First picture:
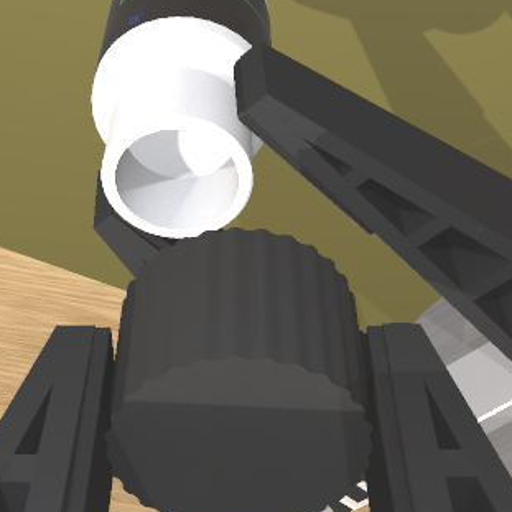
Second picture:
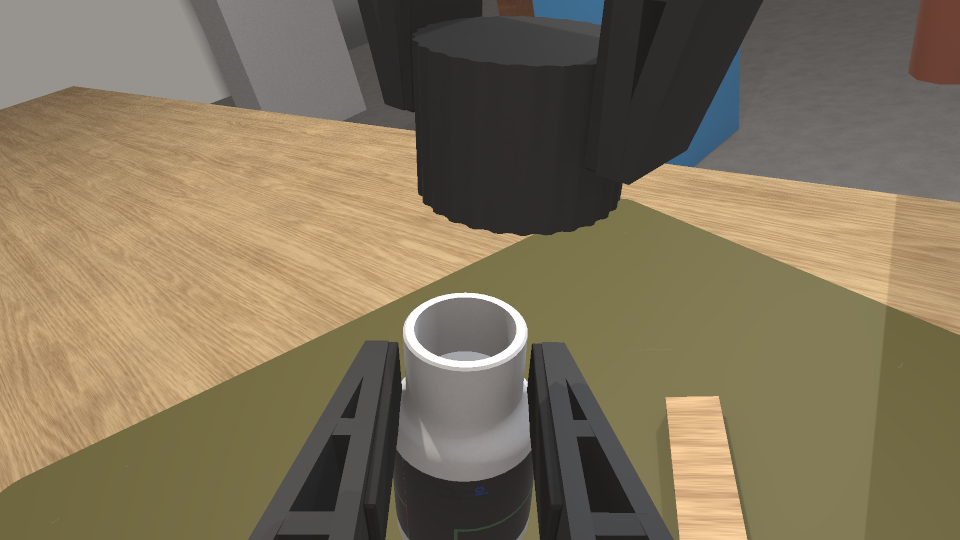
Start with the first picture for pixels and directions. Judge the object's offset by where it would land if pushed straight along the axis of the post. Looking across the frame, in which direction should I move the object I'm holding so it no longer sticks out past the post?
To the left.
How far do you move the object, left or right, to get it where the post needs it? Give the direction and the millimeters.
10 mm left
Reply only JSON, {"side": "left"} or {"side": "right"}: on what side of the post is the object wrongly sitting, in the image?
{"side": "right"}
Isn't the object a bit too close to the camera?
Yes
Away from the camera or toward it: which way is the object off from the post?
toward
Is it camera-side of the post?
Yes.
